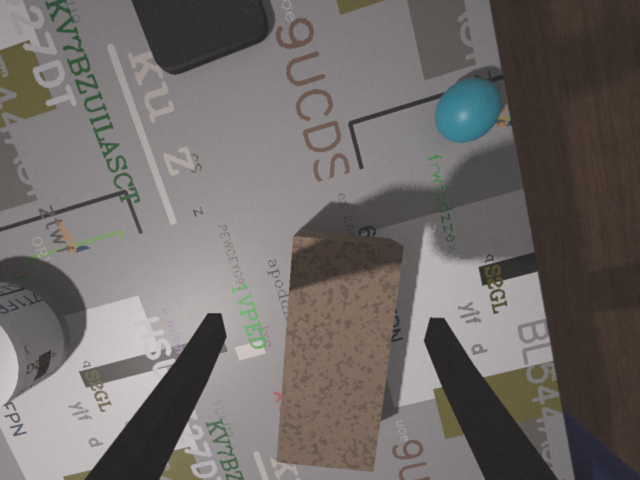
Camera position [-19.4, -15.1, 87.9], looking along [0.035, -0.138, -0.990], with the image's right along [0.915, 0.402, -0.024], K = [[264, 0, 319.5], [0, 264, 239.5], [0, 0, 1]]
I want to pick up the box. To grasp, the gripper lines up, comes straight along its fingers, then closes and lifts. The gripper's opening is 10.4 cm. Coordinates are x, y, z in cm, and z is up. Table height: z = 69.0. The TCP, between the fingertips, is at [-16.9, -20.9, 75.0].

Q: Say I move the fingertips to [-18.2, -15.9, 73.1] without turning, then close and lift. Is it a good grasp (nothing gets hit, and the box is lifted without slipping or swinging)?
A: No.

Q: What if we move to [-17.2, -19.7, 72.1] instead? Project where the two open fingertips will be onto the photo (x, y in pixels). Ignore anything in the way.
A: [243, 285] and [411, 288]

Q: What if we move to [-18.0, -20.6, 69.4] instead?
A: [241, 280] and [385, 282]

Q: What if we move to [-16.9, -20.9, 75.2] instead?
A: [223, 326] and [427, 330]

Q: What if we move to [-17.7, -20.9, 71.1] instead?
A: [235, 293] and [392, 296]

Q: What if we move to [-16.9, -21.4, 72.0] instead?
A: [240, 309] and [404, 312]

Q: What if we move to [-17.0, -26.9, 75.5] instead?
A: [178, 425] and [374, 430]

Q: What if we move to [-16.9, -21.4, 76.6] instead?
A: [208, 349] and [434, 354]
